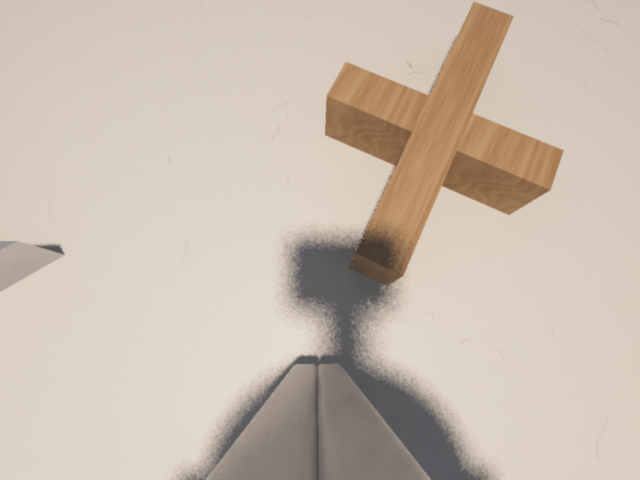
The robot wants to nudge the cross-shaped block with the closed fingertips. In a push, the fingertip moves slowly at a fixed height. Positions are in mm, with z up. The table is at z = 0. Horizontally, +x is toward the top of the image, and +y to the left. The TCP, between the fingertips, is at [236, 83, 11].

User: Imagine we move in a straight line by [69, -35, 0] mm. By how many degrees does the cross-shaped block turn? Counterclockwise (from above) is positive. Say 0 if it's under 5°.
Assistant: 0

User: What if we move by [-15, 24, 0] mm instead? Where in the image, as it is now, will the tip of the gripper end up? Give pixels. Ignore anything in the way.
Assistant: [249, 432]

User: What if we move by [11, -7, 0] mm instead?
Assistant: [335, 352]
